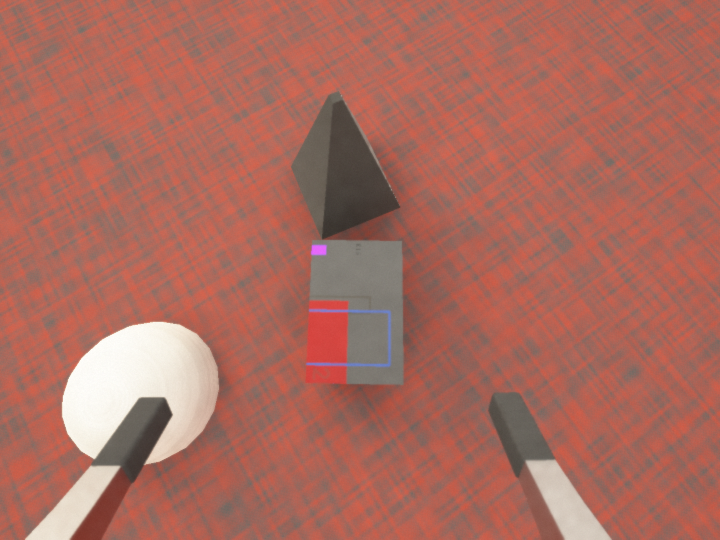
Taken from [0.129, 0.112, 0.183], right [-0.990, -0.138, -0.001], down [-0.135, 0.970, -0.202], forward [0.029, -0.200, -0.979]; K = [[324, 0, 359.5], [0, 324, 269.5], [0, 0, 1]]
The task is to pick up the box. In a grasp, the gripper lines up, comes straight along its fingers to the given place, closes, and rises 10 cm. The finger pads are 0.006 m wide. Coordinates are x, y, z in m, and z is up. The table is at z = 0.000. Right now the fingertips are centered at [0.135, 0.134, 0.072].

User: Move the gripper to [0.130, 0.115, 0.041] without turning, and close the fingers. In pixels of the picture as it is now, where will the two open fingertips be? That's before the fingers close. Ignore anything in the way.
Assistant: [235, 343] and [476, 340]

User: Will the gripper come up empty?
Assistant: No.

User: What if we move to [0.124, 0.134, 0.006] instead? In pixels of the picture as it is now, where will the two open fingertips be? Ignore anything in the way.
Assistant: [264, 382] and [461, 380]

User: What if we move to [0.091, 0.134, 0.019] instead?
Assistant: [324, 396] and [539, 393]
